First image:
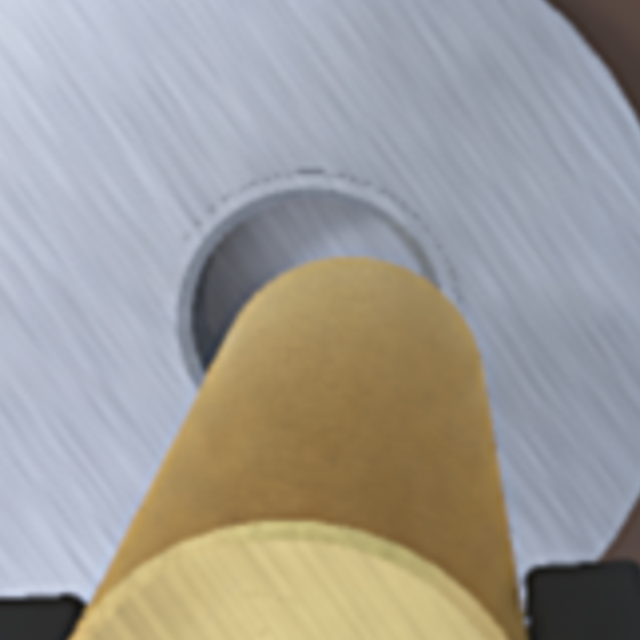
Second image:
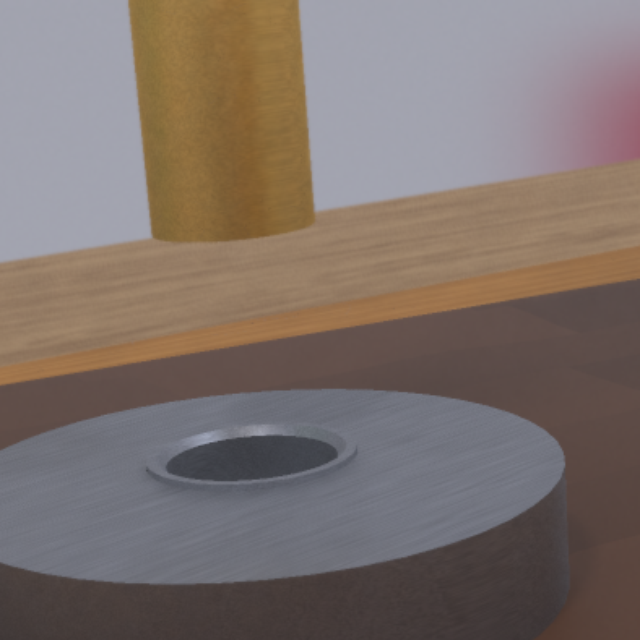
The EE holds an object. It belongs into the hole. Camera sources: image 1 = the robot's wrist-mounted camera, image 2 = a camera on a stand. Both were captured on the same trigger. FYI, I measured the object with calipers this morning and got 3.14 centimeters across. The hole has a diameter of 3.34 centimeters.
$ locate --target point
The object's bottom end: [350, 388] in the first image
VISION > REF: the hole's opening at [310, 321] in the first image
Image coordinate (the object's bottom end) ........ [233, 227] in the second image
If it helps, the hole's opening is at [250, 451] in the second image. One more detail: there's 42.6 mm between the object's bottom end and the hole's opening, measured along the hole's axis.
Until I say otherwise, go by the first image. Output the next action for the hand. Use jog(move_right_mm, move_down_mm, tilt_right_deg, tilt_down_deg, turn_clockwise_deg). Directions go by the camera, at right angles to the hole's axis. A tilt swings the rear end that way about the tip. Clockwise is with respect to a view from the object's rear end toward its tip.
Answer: jog(-6.9, -0.7, 0, 0, 0)
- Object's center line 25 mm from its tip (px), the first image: [343, 435]
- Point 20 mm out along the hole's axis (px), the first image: [302, 347]
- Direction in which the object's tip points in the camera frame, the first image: [0.05, -0.07, 1.00]
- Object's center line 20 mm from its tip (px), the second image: [223, 122]
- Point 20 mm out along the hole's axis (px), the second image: [242, 350]
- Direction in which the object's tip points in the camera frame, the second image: [0.09, 0.97, 0.24]
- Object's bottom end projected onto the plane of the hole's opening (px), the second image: [251, 441]
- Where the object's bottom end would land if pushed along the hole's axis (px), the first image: [360, 326]
